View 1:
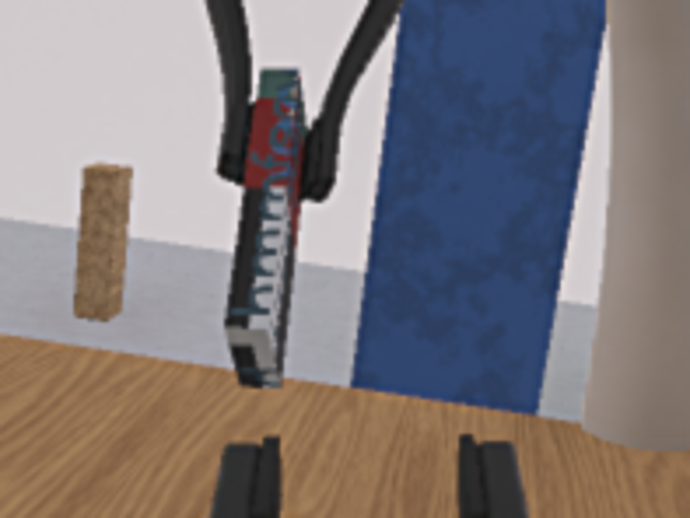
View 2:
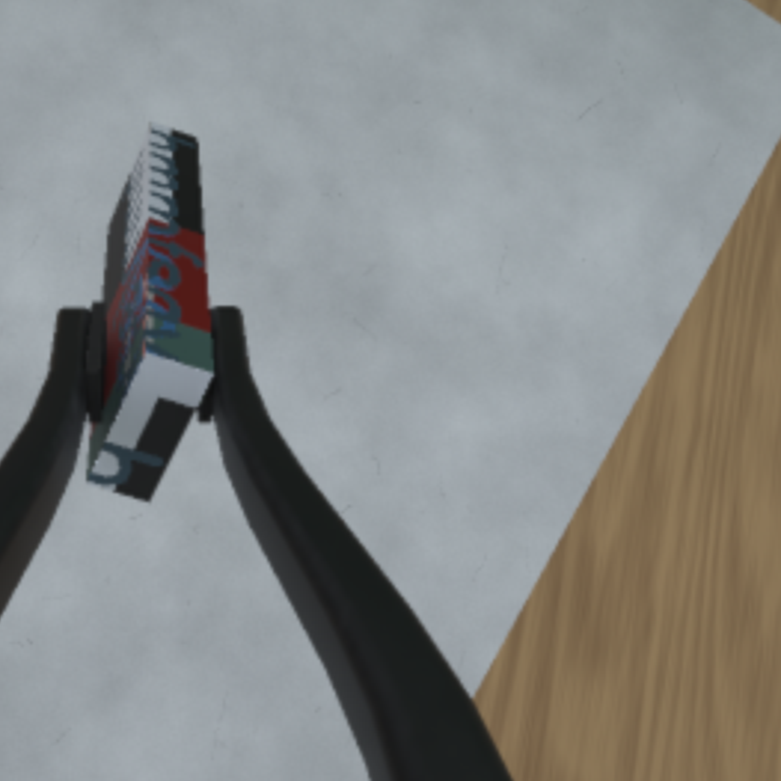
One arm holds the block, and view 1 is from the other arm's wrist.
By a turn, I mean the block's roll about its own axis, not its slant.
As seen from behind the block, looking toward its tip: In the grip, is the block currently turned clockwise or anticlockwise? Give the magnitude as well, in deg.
21 degrees clockwise
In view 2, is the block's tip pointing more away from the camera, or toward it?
Away
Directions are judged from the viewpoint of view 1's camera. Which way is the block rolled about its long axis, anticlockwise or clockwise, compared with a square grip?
Anticlockwise
